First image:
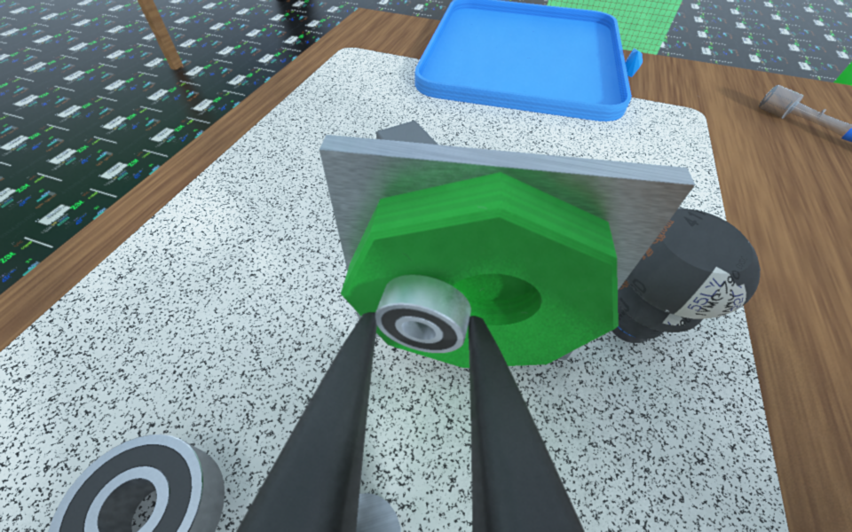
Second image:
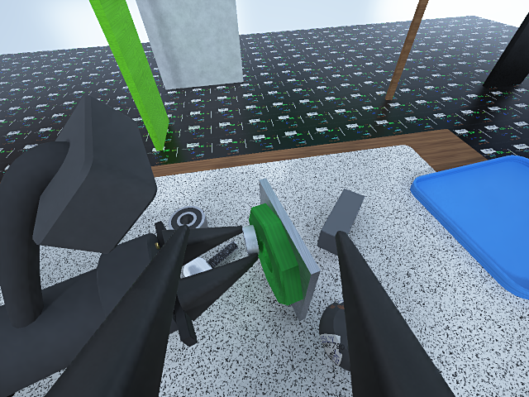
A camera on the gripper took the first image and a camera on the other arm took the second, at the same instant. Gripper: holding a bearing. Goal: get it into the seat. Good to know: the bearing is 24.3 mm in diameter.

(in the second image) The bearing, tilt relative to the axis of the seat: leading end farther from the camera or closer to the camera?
Closer

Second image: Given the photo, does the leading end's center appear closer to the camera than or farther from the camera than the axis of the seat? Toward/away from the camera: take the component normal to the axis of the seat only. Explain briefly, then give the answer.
The second image: leading end at (255, 239), seat at (266, 256)
The first image: leading end at (427, 302), seat at (493, 301)
Let g be the gap along the axis, d the offset away from the second image's camera, and s the offset downward in the second image
s ≈ -14.7 mm
In the second image it looks 3.2 mm out along the axis: 0.99 g + 0.15 d + 0.01 s = 3.2
In the first image it looks -17.9 mm across the axis (right is positive): -0.62 d + 0.78 s = -17.9
Solving: g = 1.8 mm, d = 10.4 mm
Answer: Farther

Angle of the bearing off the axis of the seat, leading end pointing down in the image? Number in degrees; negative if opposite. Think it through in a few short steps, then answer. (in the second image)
Leading end at (255, 239)
10 mm back along its center line: (243, 242)
If it were straight, that would be at (244, 243)
The difference has a component of 1.4 px up in the image
At about 1.27 px/mm, that's 1.4 / 1.27 = 1.1 mm
Its tail end leans asin(1.1 / 10) = 6° that way, so its leading end points down in the image
Answer: +6

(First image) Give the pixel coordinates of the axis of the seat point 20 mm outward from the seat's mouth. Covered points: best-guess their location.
(492, 371)

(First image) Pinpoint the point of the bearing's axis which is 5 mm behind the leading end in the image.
(422, 318)

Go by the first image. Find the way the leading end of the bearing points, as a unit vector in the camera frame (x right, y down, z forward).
[0.25, -0.76, 0.59]

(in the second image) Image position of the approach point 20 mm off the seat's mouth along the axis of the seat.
(240, 265)

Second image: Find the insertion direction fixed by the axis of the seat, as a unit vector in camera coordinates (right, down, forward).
[0.93, -0.29, 0.22]

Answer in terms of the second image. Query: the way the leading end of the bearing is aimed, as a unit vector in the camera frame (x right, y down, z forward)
[0.97, -0.20, 0.13]

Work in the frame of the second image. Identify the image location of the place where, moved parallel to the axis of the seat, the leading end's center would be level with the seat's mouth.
(257, 238)

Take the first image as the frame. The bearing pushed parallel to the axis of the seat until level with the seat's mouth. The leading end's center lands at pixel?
(427, 297)

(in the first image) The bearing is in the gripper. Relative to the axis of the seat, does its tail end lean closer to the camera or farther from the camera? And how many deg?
0°
